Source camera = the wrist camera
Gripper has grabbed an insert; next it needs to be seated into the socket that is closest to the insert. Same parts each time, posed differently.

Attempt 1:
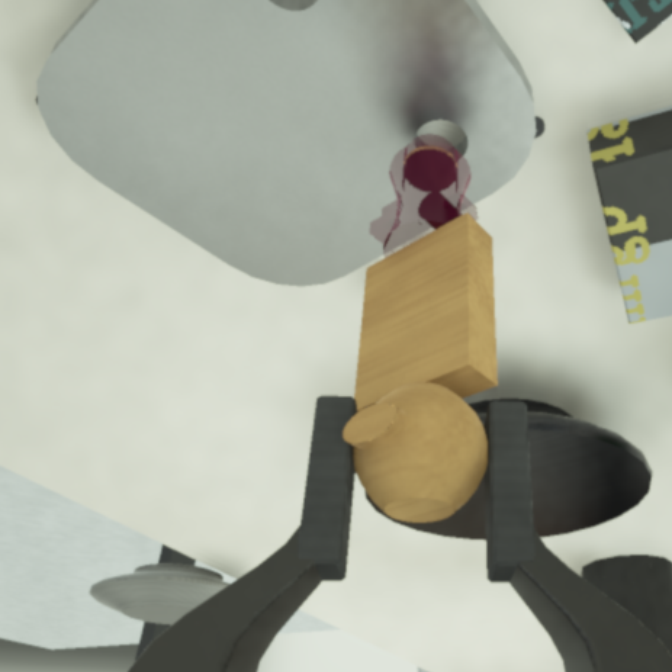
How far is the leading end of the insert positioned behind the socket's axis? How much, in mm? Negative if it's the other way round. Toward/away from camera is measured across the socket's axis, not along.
0
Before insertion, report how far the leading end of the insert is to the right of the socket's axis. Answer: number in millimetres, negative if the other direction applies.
-2
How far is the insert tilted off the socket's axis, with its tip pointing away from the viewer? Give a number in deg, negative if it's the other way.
-0.1
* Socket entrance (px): (441, 143)

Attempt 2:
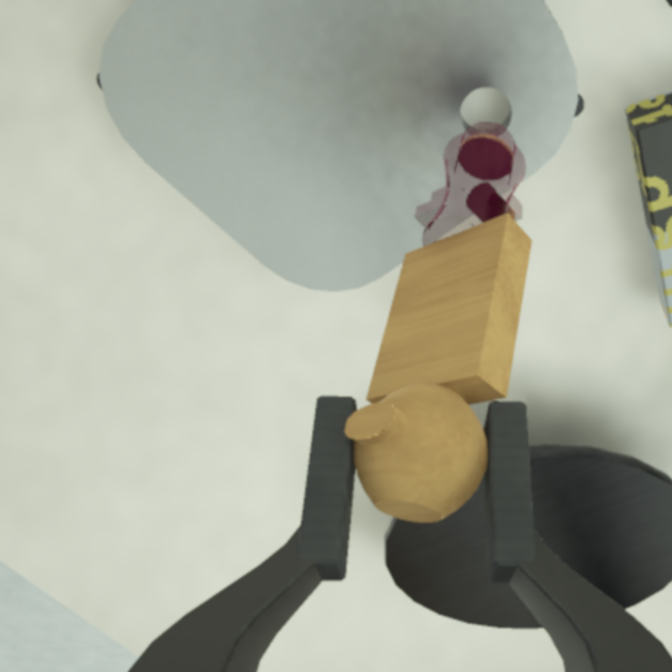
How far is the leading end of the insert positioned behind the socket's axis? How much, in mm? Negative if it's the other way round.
0
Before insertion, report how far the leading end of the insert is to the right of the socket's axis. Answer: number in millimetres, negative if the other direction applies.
0
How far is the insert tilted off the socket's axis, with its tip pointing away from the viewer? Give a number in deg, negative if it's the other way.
-17.2
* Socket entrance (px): (486, 114)

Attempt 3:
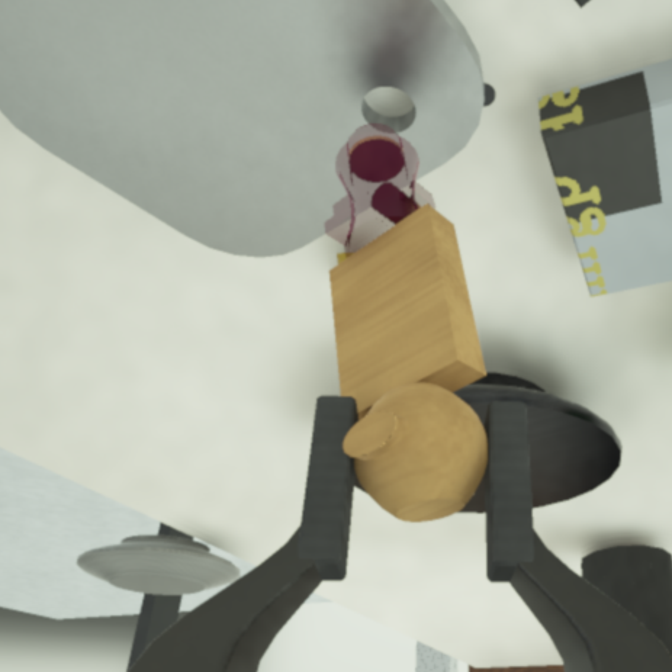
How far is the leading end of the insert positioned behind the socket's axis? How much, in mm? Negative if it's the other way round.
+1
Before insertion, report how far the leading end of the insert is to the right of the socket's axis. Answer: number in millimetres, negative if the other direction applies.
-2
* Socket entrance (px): (388, 110)

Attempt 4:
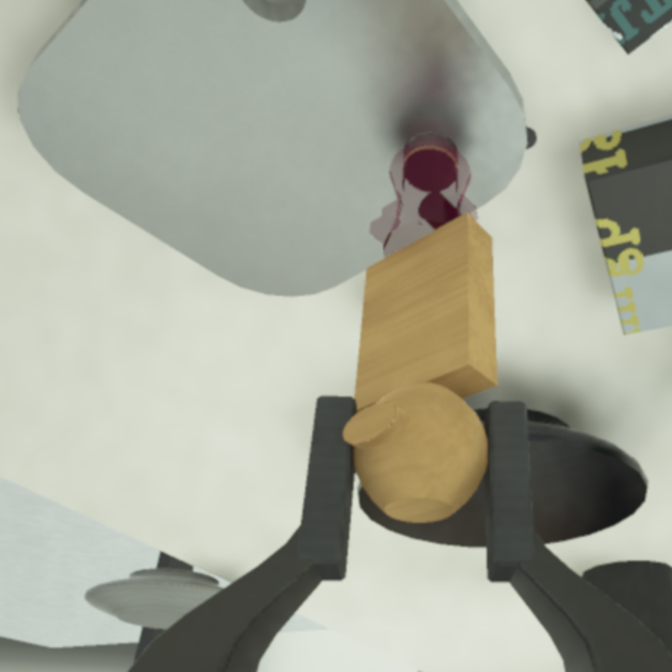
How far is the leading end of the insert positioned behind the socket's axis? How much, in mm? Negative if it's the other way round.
0
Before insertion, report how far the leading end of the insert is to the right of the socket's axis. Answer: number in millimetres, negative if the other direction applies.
0
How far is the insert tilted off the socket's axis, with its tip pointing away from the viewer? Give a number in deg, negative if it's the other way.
0.0
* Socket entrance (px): (430, 154)

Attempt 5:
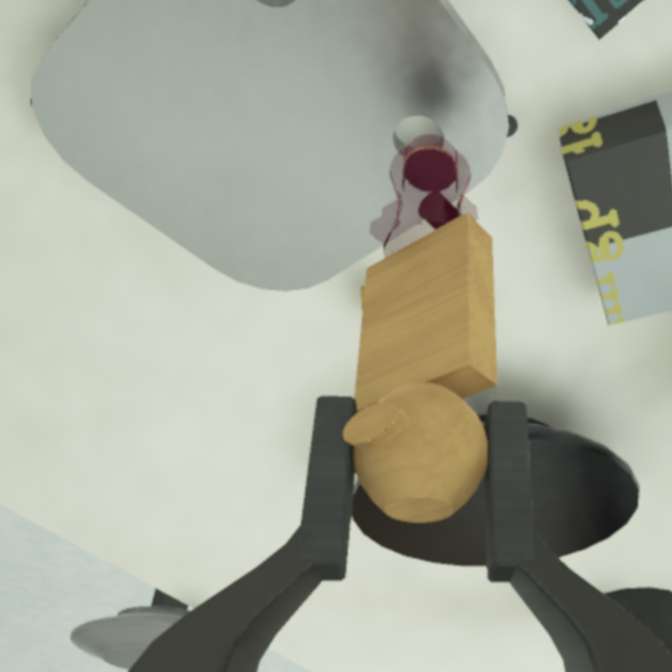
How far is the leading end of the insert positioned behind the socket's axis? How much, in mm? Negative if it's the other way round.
-3
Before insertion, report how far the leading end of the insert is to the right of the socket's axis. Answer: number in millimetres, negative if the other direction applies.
+3
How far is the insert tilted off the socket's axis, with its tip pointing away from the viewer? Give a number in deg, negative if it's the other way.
-5.3
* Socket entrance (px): (418, 139)

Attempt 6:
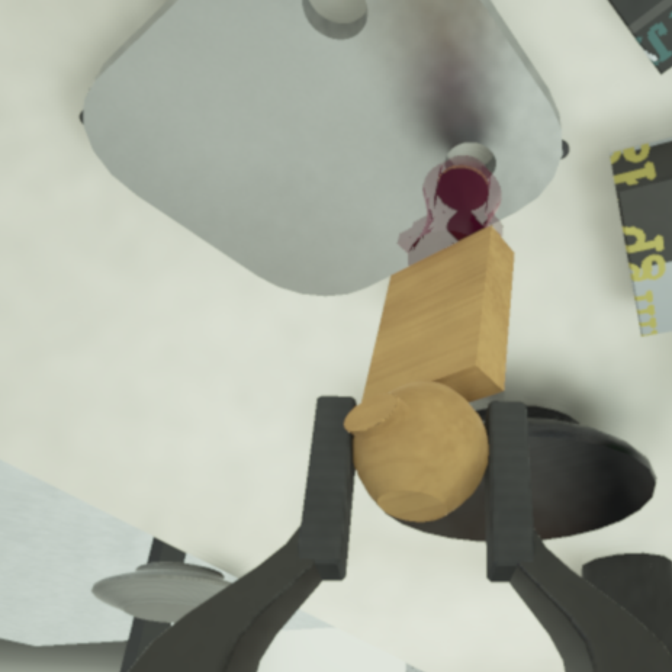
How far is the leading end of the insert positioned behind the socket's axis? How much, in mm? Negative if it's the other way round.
-1
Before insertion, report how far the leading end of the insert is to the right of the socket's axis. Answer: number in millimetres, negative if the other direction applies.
-1
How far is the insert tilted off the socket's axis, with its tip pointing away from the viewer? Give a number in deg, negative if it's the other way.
+4.7
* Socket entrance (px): (470, 164)

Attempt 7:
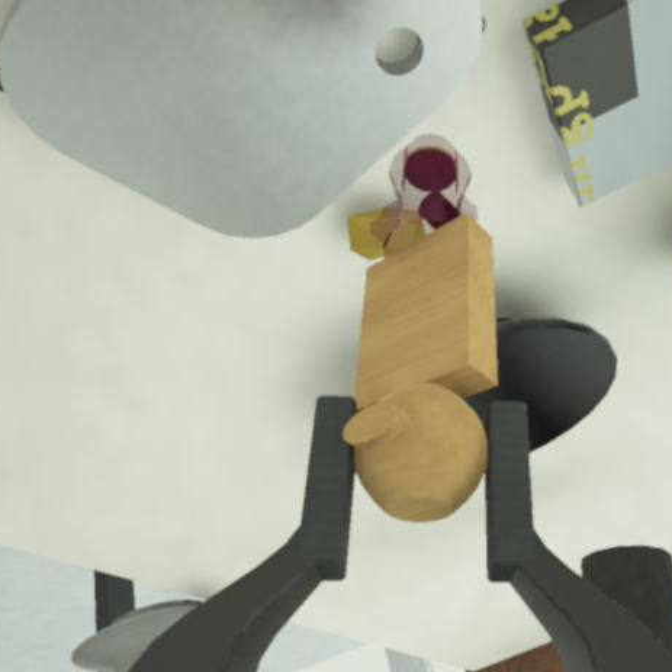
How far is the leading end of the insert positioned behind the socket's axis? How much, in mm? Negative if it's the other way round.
+2
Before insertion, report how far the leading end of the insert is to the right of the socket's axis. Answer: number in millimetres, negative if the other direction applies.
-3
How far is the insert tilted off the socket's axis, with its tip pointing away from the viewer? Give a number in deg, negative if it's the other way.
+5.4
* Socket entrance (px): (399, 52)

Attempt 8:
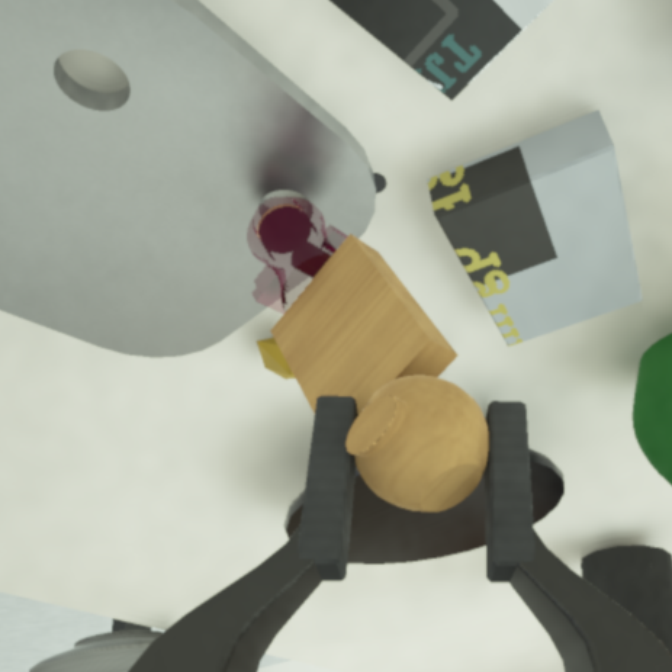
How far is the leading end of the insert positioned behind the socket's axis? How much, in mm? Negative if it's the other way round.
-1
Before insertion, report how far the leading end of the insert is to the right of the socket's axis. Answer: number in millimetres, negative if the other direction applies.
-2
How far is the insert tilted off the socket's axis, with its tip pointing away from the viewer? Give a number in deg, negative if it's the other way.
+13.4
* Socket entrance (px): (286, 210)
